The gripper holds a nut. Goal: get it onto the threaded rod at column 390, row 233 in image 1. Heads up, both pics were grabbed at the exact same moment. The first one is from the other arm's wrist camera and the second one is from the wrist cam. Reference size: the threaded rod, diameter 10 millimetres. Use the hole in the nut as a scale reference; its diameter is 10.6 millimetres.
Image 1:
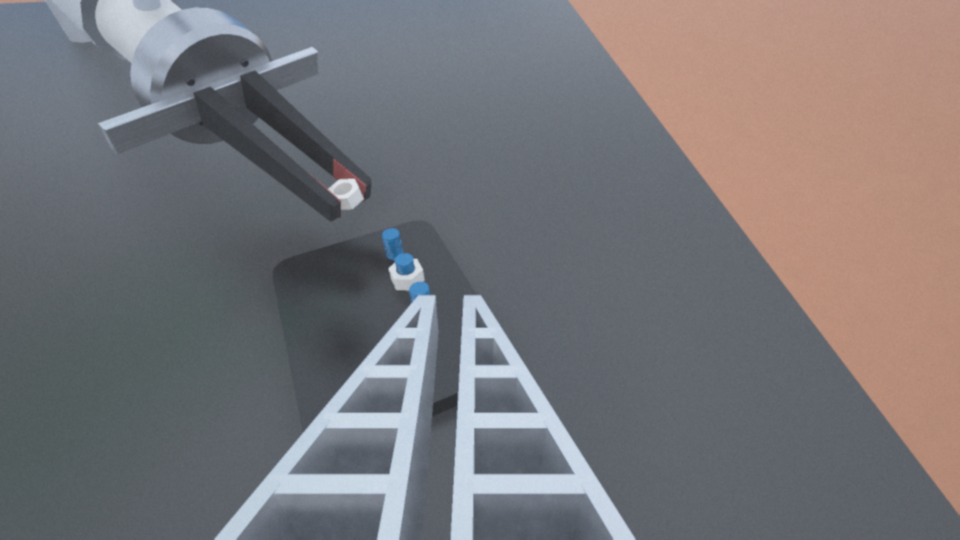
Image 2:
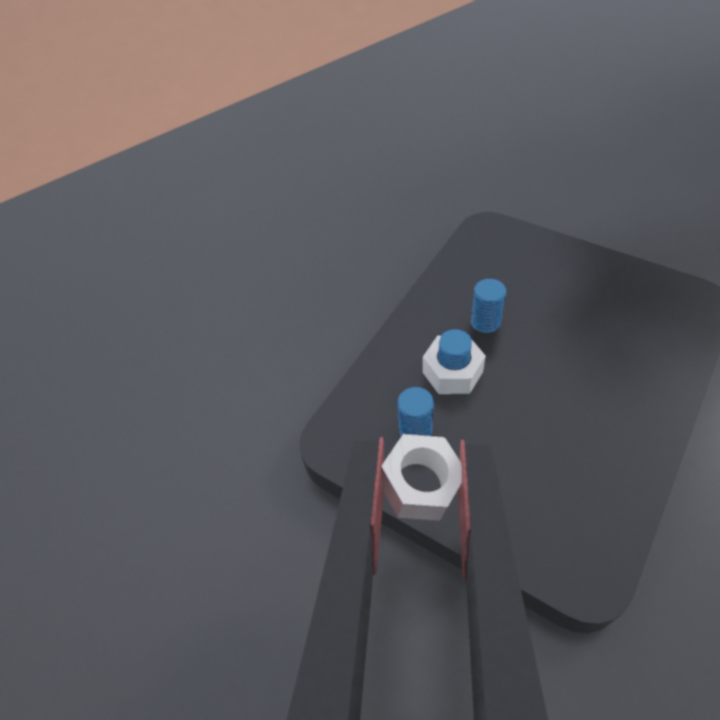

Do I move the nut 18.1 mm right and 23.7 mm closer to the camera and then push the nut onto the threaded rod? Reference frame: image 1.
No. Swing the nut's rear end 8 deg right and 5 deg farther from the camera, pivoting on its bottom. Then make that move, and slide it straight on.
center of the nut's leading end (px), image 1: (348, 200)
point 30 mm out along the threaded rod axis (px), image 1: (380, 188)
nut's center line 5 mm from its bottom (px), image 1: (345, 193)
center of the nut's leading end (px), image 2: (418, 485)
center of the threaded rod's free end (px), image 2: (415, 401)
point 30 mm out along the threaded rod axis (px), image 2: (415, 331)
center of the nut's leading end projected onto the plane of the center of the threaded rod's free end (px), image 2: (417, 505)
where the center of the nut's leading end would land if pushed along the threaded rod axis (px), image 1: (352, 216)

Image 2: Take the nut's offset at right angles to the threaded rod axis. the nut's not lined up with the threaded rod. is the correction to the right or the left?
to the left

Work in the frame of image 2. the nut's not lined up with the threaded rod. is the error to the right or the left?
to the right
